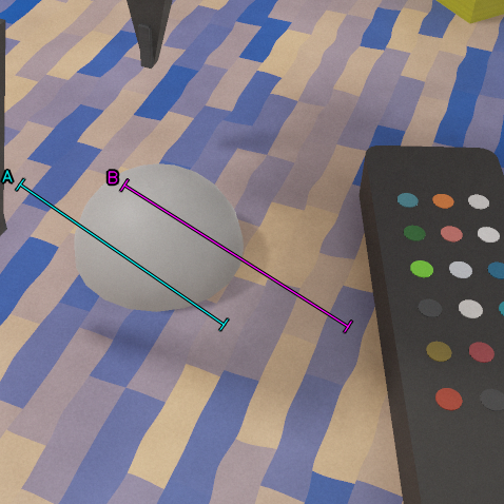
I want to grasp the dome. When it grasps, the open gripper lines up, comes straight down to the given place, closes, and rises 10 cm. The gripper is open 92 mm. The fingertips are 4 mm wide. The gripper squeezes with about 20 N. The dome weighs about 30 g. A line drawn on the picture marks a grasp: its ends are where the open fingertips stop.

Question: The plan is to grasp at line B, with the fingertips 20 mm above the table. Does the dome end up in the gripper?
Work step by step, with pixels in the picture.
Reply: Open fingertips: (124, 185) and (348, 326)
Way in: a finger hits the dome at (119, 178).
Answer: No.
